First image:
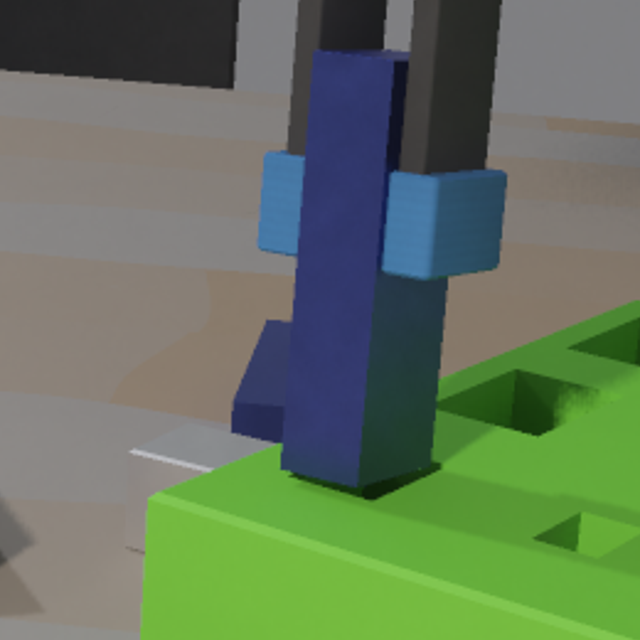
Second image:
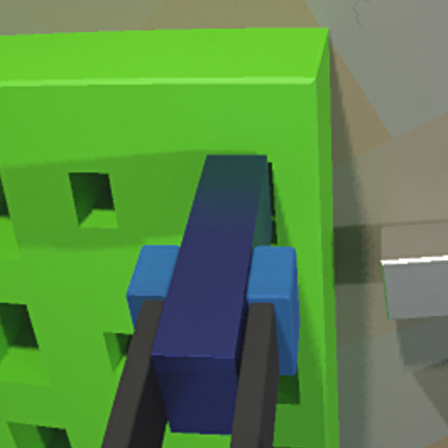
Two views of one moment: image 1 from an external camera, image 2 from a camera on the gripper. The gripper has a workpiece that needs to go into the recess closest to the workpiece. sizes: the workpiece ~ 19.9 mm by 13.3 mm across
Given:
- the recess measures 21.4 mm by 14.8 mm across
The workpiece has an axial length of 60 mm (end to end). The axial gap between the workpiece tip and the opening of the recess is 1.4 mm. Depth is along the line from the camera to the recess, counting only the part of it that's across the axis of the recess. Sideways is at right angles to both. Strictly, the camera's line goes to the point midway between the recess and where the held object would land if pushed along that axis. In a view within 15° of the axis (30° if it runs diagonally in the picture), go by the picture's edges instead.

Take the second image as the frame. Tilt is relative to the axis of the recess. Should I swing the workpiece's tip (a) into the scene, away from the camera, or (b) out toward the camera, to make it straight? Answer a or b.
a
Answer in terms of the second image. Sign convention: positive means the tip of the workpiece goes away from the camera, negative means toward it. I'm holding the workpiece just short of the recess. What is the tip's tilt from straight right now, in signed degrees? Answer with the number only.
-4
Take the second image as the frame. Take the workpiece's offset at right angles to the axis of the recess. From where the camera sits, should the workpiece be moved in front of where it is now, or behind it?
behind
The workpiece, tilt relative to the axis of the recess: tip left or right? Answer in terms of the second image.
left
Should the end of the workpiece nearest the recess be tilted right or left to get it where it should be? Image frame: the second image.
right
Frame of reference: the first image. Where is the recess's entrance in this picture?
(369, 470)
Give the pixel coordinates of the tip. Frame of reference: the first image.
(356, 468)
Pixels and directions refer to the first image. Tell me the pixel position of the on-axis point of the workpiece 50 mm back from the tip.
(386, 124)
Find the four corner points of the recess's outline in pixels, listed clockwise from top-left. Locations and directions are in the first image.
(286, 476), (366, 442), (449, 465), (372, 501)
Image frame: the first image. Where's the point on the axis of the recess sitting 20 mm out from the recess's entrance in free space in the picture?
(380, 340)
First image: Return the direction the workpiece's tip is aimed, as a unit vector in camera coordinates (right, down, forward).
[-0.08, 0.98, 0.21]
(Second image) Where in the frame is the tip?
(240, 192)
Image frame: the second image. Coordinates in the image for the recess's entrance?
(242, 204)
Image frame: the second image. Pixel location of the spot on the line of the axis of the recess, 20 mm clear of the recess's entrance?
(226, 252)
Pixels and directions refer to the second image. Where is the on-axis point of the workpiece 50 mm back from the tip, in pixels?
(208, 355)
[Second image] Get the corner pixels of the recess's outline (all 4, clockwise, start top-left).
(206, 161), (272, 162), (277, 244), (215, 243)
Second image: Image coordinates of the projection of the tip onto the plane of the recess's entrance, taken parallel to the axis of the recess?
(241, 189)
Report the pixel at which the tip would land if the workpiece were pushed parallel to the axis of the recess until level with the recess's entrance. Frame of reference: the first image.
(355, 477)
